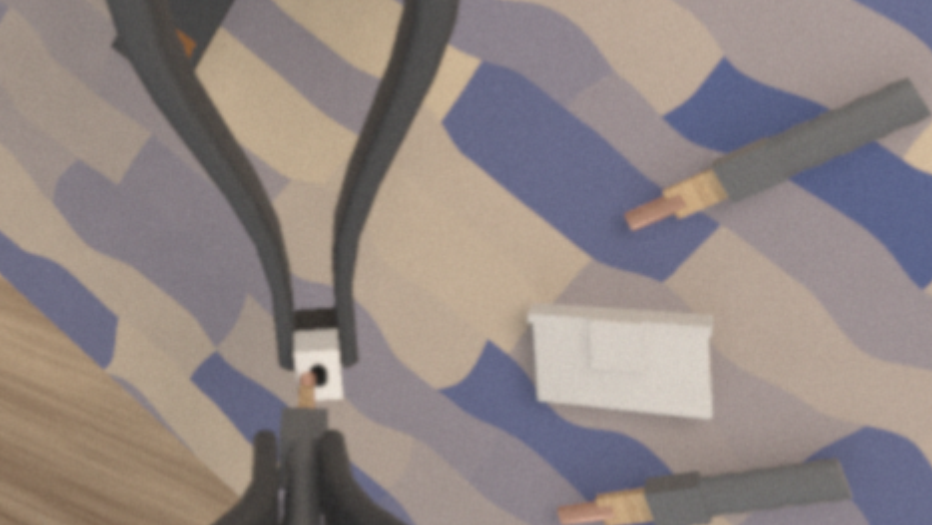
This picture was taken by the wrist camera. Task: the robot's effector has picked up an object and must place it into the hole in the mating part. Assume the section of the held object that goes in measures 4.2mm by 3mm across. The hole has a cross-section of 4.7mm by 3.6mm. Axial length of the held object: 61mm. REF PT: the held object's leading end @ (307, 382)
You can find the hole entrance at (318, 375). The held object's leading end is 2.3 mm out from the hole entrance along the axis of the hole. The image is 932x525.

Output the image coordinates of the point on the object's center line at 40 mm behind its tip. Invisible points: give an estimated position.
(303, 487)
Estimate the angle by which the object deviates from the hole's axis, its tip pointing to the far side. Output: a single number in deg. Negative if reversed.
1
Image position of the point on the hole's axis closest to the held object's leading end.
(318, 380)
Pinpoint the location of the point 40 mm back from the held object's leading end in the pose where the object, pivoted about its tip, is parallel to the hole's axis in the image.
(308, 493)
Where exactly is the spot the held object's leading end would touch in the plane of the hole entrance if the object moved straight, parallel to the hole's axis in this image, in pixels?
(307, 377)
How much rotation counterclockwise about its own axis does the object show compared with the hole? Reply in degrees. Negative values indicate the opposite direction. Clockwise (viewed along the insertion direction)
-4
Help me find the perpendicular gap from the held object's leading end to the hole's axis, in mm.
2 mm
